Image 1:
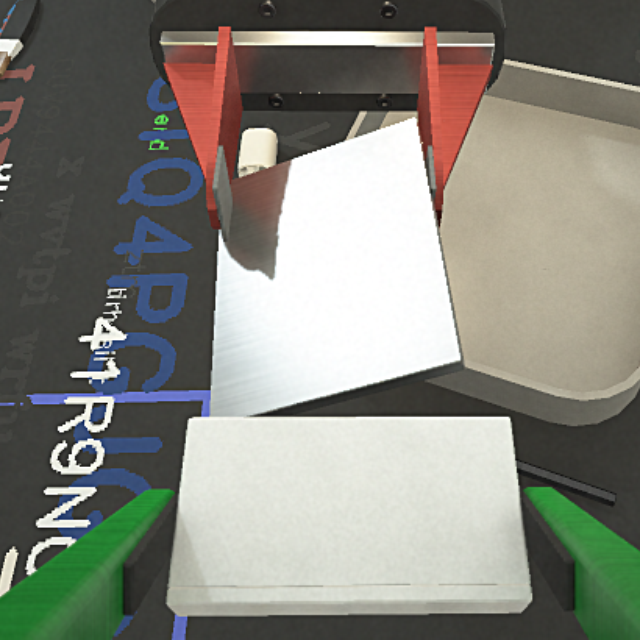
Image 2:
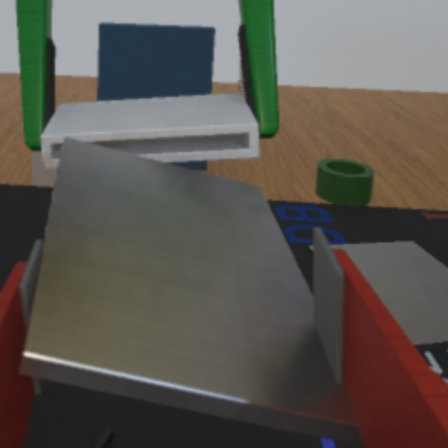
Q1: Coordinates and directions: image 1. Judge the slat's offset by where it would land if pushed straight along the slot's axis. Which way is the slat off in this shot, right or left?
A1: It's off to the left.

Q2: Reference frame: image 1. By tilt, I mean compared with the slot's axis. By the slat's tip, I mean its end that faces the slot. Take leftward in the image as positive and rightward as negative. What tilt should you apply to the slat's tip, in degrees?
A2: 4°

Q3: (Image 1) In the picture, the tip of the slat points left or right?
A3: right

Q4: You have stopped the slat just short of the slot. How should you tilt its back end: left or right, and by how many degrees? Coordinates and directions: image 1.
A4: Right, 4°

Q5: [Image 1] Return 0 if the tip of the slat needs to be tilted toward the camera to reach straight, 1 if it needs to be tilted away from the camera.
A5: 1

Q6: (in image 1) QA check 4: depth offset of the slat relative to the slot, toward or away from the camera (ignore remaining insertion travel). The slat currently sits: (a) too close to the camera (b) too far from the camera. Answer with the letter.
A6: b

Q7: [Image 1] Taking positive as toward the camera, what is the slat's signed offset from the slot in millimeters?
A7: -3.7 mm
